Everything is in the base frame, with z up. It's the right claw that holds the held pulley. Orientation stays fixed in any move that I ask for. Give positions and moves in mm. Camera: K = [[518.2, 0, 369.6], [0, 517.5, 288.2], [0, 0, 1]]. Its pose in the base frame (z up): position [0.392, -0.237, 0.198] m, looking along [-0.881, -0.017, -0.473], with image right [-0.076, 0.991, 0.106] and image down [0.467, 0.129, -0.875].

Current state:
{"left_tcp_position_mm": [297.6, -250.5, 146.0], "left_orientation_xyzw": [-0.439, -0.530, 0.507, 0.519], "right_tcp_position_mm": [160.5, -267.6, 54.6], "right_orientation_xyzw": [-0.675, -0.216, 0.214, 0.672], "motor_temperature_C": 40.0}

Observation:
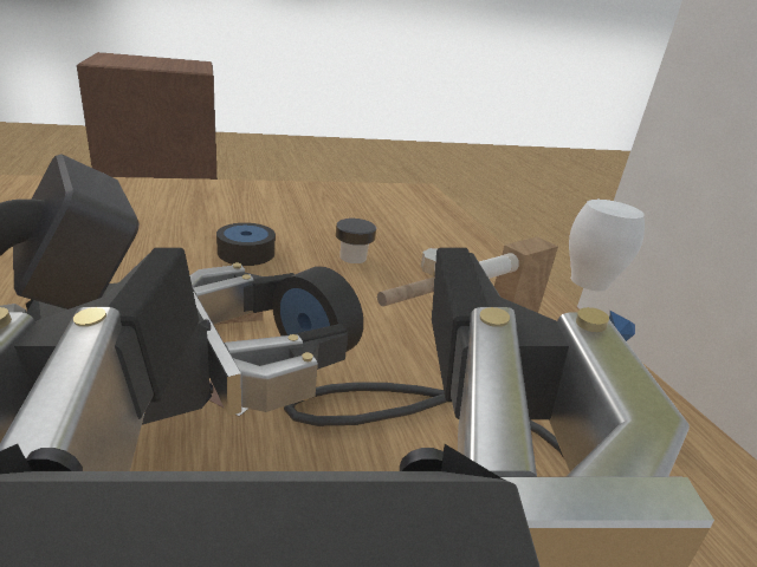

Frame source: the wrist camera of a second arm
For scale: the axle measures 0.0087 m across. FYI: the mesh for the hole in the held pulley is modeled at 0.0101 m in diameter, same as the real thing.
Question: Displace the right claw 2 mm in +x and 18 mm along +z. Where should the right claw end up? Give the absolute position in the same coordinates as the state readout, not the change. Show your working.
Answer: Now at [160.5, -267.6, 54.6]
Move by [2.0, 0.0, 18.0]
x: 160.5 + 2.0 = 162.5
y: -267.6 + 0.0 = -267.6
z: 54.6 + 18.0 = 72.6
So: [162.5, -267.6, 72.6]
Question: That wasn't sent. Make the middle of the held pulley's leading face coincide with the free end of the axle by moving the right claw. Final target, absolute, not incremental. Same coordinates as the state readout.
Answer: [142.4, -240.4, 54.6]
